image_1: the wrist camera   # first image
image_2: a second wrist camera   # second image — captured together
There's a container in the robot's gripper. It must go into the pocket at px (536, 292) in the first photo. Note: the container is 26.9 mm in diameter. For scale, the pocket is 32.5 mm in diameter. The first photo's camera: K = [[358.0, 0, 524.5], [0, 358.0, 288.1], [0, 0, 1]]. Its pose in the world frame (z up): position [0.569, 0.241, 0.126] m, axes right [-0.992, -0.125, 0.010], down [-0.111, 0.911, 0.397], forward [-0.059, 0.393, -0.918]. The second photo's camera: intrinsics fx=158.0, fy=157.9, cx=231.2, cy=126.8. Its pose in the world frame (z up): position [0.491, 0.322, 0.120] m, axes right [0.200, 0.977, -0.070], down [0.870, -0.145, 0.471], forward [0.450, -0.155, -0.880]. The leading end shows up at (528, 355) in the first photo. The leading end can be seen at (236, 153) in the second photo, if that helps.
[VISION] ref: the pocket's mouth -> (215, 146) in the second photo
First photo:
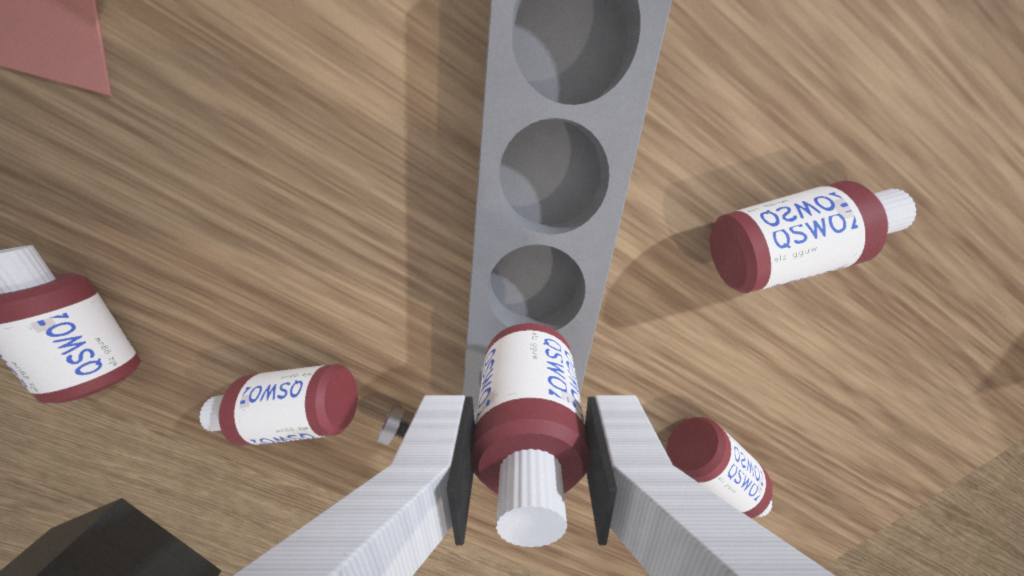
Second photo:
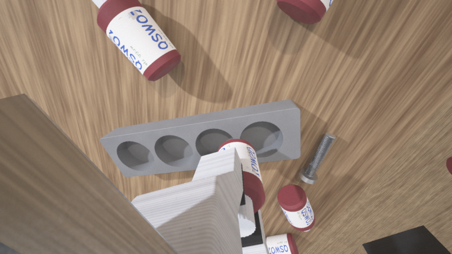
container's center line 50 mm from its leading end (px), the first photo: (531, 515)
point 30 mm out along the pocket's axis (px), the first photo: (541, 340)
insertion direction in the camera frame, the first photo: [-0.01, -0.40, 0.92]
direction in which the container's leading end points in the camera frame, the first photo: [0.00, -0.46, 0.89]
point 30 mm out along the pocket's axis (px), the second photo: (208, 174)
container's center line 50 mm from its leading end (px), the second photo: (239, 223)
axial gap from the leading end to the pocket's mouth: 11 mm
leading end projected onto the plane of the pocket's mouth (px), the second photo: (236, 144)
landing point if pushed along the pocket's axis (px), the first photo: (527, 336)
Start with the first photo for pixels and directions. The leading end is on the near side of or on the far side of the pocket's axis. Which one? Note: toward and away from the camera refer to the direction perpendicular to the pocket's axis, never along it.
far side
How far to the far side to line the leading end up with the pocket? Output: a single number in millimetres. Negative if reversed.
-17
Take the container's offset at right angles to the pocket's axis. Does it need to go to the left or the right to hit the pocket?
right
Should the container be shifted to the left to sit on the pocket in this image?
No
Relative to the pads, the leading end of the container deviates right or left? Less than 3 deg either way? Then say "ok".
ok
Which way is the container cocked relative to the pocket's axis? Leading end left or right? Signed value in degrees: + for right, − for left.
0.7
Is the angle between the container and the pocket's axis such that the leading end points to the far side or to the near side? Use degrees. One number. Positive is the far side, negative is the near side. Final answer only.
-4.1
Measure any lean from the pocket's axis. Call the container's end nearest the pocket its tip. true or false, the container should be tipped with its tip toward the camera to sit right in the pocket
false
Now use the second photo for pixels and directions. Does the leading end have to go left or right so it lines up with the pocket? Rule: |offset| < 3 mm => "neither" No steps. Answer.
left
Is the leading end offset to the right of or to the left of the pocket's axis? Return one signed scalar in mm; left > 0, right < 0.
-16
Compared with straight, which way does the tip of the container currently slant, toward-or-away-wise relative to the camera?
Away from the camera
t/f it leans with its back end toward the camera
true
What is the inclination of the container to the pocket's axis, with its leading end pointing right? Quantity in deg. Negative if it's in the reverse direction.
-3.9
